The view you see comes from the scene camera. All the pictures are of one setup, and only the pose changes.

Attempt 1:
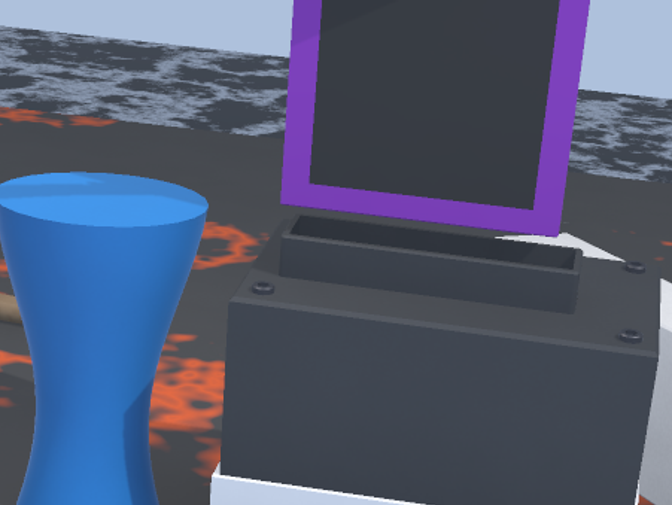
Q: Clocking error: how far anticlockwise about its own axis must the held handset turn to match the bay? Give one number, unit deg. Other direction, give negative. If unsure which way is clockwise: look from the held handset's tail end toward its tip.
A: -1
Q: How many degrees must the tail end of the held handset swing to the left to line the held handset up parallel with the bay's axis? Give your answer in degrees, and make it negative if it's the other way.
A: 0
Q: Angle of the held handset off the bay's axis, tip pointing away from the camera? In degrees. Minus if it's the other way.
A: 0
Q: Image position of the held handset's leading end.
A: (420, 213)
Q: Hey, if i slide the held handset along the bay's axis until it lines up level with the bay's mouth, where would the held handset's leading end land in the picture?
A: (418, 239)

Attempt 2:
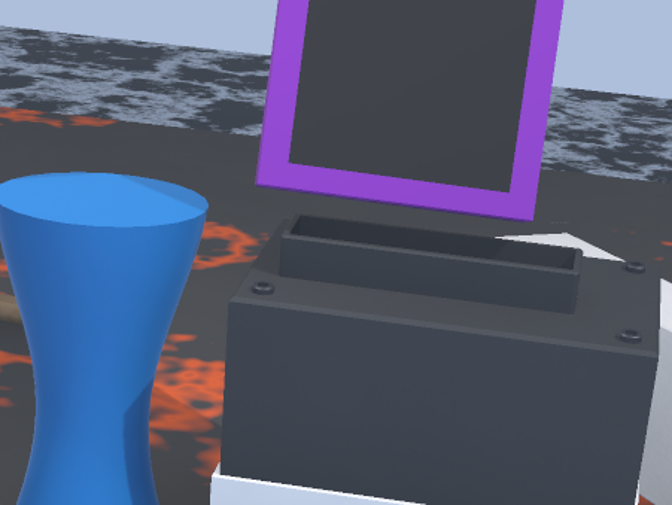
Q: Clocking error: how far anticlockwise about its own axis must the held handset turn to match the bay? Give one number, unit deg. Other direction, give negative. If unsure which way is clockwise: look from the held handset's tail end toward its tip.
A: -13
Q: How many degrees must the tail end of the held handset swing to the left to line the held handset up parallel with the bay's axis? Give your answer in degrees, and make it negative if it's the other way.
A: 2
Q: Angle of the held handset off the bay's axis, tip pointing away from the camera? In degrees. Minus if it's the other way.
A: -20
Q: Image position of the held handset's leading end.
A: (392, 204)
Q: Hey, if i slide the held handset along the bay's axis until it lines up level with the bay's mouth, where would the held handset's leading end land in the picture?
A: (389, 234)

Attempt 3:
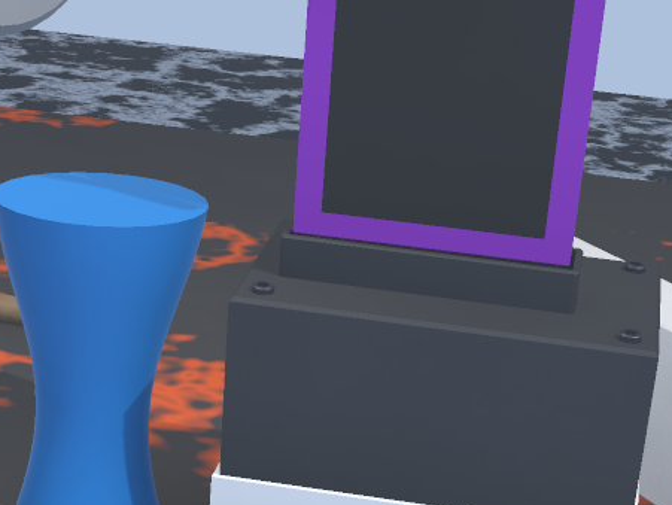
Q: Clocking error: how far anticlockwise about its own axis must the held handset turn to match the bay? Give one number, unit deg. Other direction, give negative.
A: 0
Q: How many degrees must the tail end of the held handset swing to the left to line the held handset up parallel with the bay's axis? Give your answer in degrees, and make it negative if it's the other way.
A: 0
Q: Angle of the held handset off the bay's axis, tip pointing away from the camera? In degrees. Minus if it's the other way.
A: 0
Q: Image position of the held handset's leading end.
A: (432, 241)
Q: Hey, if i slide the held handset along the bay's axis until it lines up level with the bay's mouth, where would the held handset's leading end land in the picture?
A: (432, 242)

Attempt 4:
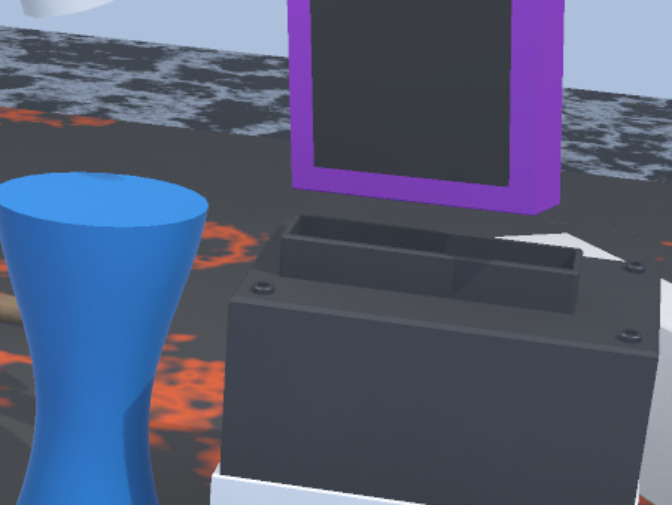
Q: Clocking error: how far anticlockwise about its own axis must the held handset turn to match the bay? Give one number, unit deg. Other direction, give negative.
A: 23
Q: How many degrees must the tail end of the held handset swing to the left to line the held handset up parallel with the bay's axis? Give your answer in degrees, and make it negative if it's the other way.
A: -6
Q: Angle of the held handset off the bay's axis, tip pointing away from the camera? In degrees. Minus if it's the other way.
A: -5
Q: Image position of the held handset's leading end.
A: (422, 197)
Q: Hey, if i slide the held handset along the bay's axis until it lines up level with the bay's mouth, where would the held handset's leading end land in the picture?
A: (418, 237)

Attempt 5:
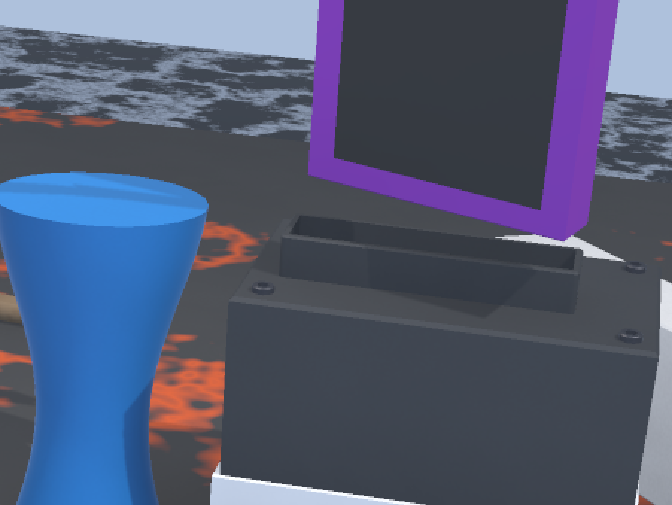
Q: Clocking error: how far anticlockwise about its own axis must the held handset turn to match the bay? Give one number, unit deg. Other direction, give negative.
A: 20
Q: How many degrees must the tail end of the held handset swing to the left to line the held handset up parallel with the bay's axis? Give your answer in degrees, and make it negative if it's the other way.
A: 0
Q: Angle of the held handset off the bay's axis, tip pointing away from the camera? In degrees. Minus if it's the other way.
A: 3
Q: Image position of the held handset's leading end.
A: (444, 200)
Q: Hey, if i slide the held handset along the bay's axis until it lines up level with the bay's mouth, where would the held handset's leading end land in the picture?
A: (438, 254)
